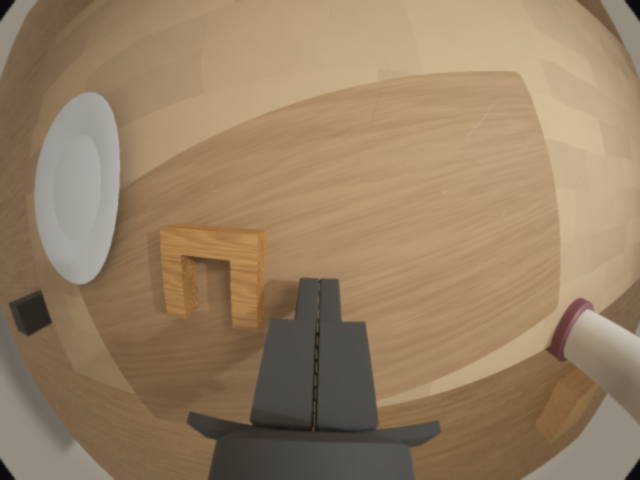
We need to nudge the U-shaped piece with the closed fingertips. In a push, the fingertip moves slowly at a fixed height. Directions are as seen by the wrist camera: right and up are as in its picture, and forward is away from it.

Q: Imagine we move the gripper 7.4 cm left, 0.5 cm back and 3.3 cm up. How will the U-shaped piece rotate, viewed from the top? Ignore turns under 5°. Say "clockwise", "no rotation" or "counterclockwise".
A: counterclockwise

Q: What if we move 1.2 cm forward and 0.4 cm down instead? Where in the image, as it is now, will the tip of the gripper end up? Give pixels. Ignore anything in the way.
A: (318, 288)
